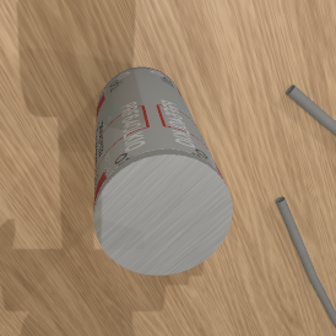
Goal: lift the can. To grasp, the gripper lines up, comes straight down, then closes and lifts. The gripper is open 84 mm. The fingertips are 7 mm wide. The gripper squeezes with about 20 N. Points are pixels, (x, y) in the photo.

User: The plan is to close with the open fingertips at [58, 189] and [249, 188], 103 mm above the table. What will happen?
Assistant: It's held firmly, and lifts cleanly.
